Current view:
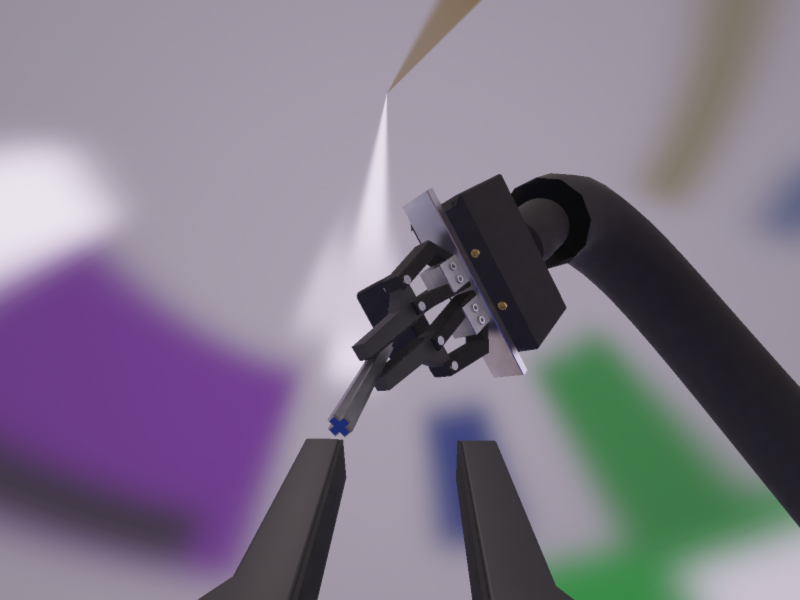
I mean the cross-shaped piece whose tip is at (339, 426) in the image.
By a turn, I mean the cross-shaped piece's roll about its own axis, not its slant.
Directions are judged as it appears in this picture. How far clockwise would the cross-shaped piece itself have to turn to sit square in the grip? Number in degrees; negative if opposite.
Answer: 15
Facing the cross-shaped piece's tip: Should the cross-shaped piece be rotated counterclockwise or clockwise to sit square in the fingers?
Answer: clockwise
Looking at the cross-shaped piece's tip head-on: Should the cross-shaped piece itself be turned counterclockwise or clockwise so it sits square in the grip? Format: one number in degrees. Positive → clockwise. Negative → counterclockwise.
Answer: 15
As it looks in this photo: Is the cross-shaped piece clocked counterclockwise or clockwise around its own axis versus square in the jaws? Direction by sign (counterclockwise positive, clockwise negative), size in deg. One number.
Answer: 15
